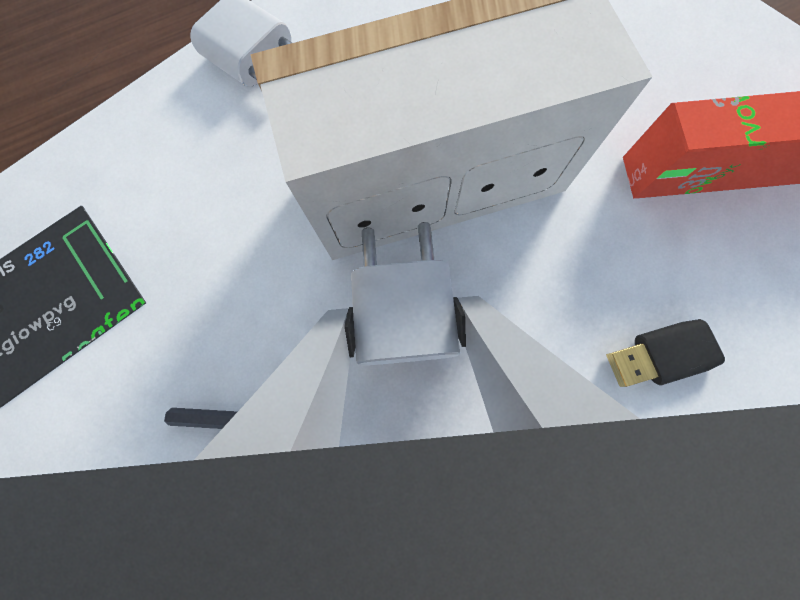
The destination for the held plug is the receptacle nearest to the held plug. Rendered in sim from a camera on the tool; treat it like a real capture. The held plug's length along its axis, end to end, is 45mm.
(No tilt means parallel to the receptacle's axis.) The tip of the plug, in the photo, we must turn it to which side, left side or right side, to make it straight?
left
